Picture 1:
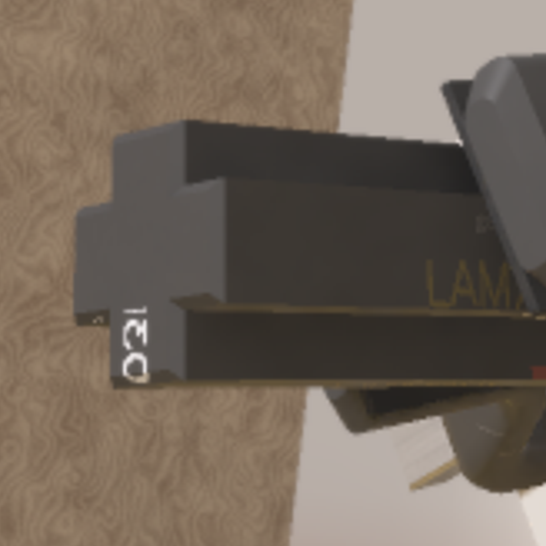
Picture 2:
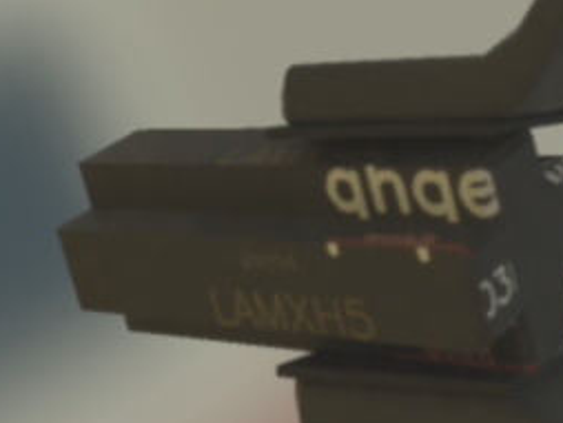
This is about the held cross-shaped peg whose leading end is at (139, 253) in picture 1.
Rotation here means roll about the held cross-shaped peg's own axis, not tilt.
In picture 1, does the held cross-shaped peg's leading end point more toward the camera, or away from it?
Toward

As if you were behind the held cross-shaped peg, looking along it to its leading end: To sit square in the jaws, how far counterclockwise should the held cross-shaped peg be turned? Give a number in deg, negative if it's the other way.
-19
